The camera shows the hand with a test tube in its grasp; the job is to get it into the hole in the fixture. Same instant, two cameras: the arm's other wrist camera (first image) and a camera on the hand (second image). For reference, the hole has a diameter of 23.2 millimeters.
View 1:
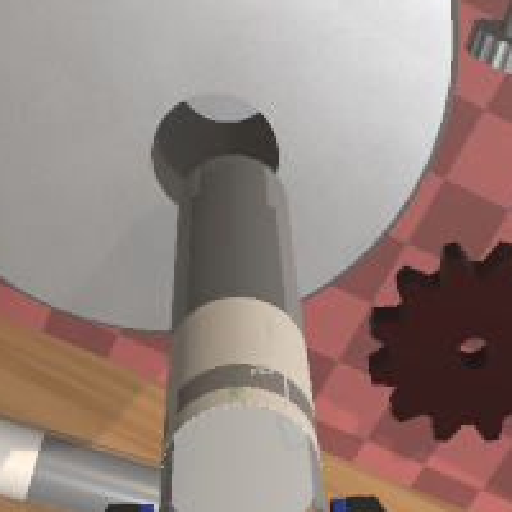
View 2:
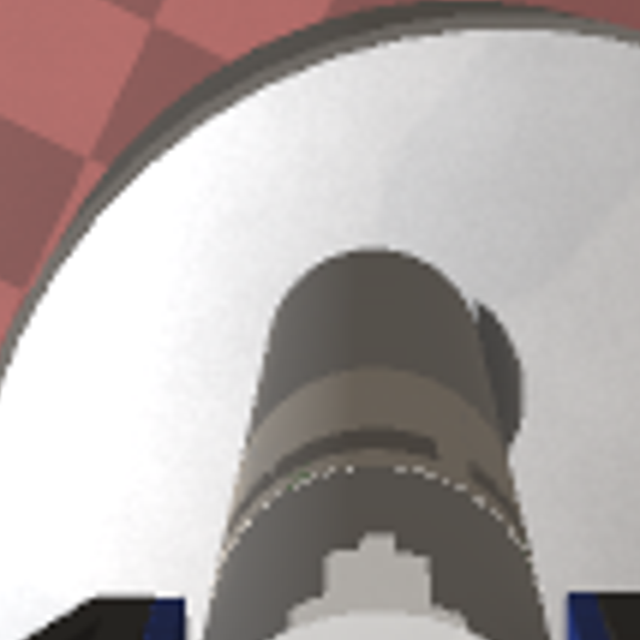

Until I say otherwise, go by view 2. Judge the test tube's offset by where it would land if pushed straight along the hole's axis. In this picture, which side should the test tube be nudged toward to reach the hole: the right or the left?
It should be nudged toward the right.
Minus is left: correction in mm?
3 mm
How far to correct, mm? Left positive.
-3 mm
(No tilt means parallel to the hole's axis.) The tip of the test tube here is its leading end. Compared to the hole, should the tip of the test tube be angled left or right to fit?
Left.
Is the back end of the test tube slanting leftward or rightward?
It slants leftward.
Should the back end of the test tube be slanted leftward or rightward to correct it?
It should be slanted rightward.
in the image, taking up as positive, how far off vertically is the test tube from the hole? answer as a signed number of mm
+6 mm
